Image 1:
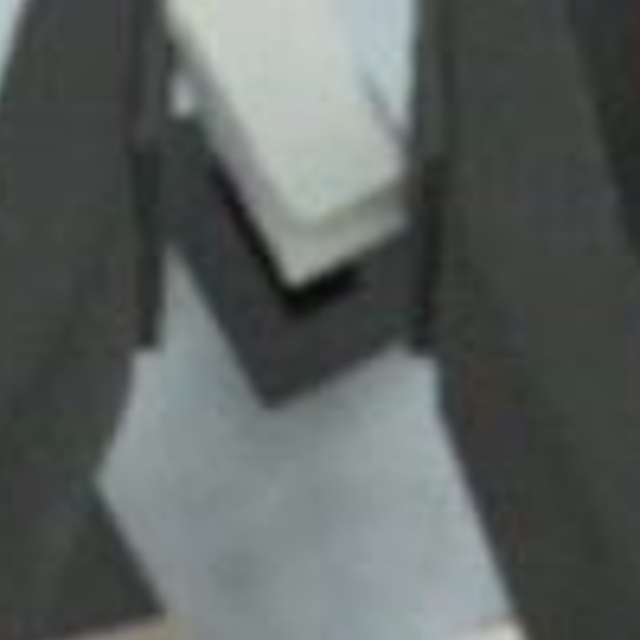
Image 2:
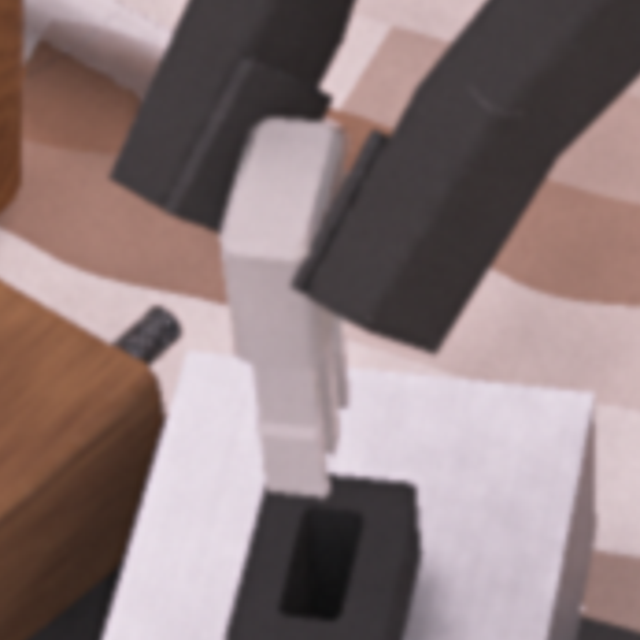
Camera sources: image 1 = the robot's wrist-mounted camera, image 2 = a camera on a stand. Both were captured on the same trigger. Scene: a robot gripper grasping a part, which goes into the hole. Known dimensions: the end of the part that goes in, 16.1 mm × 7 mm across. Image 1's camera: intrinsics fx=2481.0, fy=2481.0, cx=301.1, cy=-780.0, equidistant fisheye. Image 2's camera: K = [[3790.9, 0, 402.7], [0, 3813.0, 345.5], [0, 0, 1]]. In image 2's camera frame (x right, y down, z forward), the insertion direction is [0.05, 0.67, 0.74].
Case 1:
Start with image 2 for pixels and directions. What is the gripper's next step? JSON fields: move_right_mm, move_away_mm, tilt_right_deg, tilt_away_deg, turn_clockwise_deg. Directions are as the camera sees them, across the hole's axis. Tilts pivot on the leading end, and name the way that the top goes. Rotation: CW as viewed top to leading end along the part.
{"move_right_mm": 0.1, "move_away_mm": 0.0, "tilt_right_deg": 0, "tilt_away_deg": 0, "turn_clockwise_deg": 0}
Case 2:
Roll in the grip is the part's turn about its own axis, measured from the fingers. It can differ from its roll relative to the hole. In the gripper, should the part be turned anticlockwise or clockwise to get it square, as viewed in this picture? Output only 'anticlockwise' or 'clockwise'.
clockwise
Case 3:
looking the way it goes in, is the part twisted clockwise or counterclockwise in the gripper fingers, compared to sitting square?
counterclockwise
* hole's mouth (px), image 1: [284, 227]
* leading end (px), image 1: [287, 188]
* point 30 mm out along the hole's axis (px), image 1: [286, 171]
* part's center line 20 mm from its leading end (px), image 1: [287, 145]
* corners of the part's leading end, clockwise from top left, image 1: [207, 133], [283, 94], [367, 243], [291, 283]
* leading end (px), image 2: [308, 444]
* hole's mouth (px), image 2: [321, 563]
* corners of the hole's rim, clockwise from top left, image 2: [303, 505], [366, 512], [340, 622], [275, 615]
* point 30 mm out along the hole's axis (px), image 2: [304, 395]
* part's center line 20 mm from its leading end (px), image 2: [296, 326]
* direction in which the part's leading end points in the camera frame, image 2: [0.05, 0.67, 0.74]
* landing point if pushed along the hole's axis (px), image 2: [321, 563]
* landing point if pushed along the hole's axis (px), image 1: [285, 226]
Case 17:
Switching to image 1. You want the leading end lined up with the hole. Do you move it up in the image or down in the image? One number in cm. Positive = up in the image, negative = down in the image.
0.0
